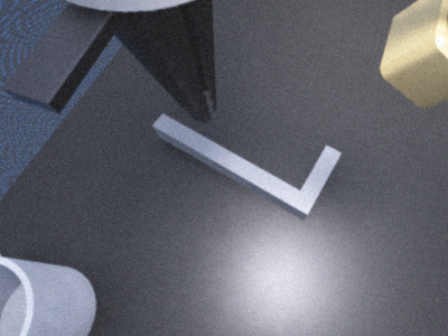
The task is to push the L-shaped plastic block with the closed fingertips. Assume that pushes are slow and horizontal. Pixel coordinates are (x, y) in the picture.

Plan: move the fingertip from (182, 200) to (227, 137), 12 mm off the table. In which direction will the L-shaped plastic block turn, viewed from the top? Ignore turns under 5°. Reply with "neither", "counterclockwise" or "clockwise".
clockwise
